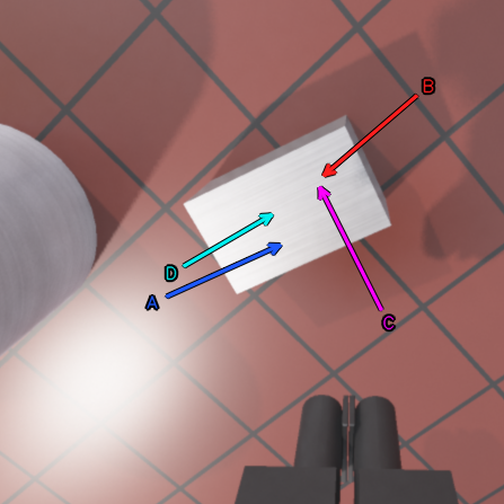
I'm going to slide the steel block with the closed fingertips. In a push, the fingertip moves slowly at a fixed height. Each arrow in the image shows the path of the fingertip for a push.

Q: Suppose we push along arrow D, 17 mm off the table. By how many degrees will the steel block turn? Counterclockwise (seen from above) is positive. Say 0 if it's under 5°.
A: 0
